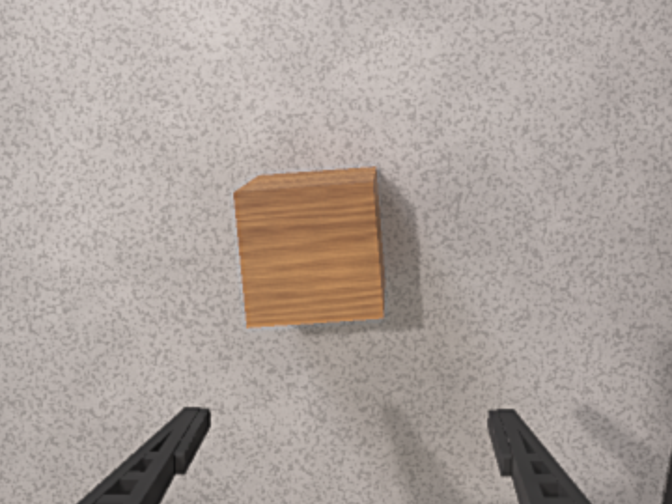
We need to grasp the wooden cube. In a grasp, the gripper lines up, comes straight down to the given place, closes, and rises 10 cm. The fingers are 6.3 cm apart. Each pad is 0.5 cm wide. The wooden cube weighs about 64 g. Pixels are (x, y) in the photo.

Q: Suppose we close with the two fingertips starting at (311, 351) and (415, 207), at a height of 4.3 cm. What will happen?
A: It slips out as the fingers close.
